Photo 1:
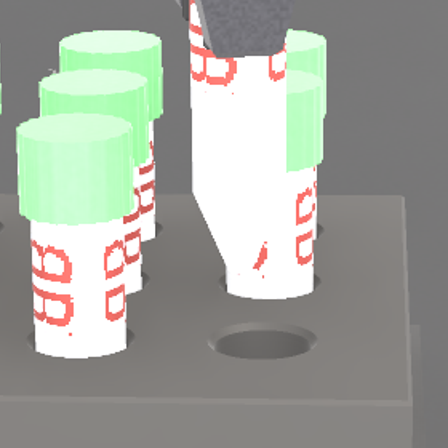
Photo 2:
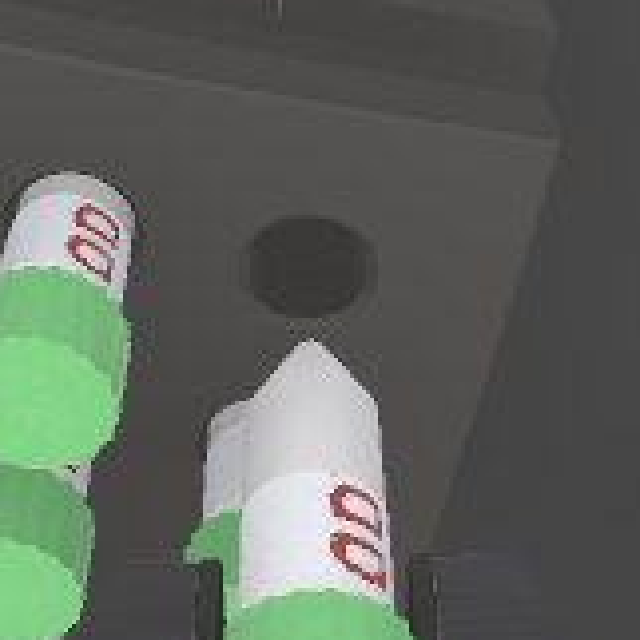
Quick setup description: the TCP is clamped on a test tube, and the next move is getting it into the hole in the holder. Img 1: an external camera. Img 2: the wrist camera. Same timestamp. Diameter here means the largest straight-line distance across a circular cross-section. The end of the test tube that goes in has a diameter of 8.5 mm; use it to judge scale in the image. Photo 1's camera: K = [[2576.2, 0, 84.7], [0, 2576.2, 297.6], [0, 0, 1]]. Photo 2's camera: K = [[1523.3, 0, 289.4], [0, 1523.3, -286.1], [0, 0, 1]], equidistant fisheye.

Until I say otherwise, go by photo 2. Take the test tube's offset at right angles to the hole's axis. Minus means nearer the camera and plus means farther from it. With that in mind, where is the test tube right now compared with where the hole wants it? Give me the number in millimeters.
+2.1 mm
